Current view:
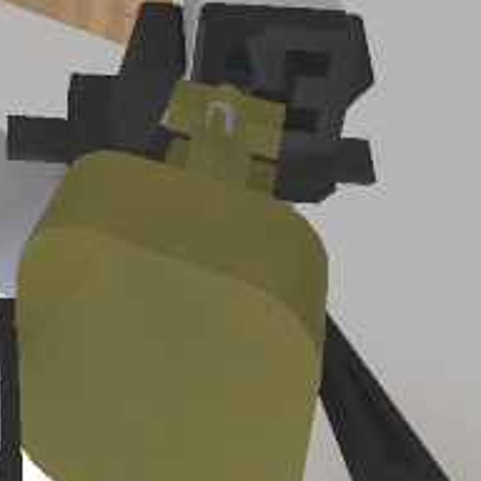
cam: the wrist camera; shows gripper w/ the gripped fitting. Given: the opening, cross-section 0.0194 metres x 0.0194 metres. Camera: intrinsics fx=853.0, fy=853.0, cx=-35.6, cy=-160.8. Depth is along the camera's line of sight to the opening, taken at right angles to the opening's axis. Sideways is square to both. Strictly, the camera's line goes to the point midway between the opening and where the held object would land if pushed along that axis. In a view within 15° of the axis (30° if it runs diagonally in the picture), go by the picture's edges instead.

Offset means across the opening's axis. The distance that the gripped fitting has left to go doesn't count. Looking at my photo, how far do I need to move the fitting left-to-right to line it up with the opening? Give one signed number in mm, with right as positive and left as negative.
+11.1 mm
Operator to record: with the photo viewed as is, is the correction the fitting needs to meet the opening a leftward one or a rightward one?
Rightward
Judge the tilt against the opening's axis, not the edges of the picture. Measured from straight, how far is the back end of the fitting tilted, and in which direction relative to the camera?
13°, toward the camera
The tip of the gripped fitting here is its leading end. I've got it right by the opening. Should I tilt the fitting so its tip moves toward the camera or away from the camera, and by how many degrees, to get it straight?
Tip toward the camera, 13°
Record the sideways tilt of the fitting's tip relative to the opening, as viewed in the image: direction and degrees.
Right, 17°
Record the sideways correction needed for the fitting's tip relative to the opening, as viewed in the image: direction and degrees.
Left, 17°
